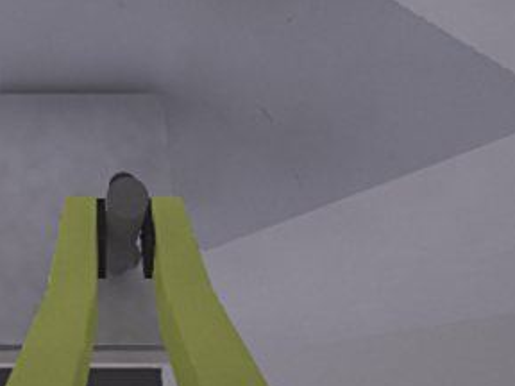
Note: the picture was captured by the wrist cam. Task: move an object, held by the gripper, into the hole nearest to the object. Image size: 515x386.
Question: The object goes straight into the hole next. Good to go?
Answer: No. Swing the object's back end 5° further from the camera, pivoting on its tip. Shift the object 2.7 mm to the right and 2.9 mm further from the camera. Then slide it straight in.

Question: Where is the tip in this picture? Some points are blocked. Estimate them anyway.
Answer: [117, 261]

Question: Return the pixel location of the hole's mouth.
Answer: [125, 254]

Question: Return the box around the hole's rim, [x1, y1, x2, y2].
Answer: [110, 239, 141, 271]

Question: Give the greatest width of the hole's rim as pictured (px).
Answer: 32

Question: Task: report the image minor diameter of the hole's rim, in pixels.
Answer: 31

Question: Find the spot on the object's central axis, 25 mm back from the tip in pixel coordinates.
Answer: [119, 246]

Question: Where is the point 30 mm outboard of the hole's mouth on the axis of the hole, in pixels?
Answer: [130, 227]

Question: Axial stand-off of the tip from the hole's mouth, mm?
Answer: 0.6 mm

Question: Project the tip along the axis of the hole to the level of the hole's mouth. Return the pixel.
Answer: [116, 261]

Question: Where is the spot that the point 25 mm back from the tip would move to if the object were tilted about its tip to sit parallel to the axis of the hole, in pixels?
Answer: [119, 239]
